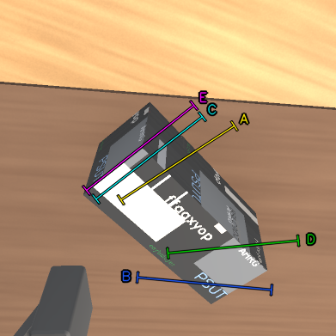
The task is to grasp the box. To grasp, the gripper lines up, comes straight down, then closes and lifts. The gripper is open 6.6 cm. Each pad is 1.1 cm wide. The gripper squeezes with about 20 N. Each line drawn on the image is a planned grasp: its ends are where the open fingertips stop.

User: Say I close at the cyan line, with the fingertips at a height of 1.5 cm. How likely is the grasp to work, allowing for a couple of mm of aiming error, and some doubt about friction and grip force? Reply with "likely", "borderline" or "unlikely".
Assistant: likely
